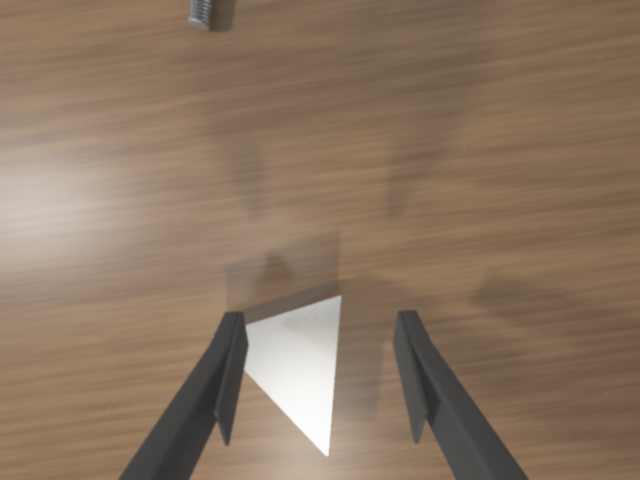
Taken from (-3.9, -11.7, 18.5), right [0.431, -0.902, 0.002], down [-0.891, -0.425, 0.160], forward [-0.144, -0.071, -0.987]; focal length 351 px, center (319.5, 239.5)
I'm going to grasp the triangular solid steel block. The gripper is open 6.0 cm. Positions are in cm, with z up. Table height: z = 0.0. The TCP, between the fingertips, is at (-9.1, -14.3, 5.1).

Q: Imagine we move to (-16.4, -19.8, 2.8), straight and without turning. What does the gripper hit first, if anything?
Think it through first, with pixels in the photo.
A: Path of the gripper's tip: (320, 327) to (357, 474)
Height above the table: 5.1 cm to 2.8 cm
Nothing is in the way.
Answer: Nothing
